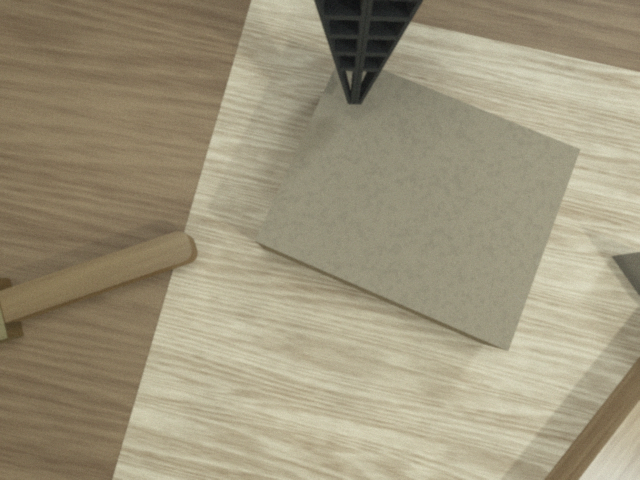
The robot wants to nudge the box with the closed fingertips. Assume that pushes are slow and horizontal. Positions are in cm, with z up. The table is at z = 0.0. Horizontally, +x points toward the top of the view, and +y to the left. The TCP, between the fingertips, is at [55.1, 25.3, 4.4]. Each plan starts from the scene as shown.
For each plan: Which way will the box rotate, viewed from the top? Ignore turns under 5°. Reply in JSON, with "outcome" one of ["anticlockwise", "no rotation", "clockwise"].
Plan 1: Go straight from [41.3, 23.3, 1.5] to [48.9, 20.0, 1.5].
{"outcome": "anticlockwise"}
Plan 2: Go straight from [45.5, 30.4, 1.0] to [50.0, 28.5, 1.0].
{"outcome": "clockwise"}
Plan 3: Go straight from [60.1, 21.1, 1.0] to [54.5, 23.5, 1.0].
{"outcome": "anticlockwise"}
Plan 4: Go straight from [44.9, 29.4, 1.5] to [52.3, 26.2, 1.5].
{"outcome": "clockwise"}
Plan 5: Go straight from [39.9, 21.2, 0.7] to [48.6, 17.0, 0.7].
{"outcome": "anticlockwise"}
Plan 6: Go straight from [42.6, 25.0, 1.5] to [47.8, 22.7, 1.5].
{"outcome": "no rotation"}
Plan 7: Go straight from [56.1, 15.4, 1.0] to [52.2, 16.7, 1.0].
{"outcome": "clockwise"}
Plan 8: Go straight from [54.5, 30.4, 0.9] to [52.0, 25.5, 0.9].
{"outcome": "no rotation"}
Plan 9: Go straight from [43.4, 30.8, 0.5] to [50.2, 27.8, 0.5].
{"outcome": "clockwise"}
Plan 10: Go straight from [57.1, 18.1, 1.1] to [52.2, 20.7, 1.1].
{"outcome": "no rotation"}
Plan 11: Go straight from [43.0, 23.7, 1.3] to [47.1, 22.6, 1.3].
{"outcome": "no rotation"}
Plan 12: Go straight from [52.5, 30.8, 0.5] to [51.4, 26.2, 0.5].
{"outcome": "no rotation"}
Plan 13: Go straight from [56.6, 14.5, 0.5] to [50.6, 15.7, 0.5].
{"outcome": "clockwise"}
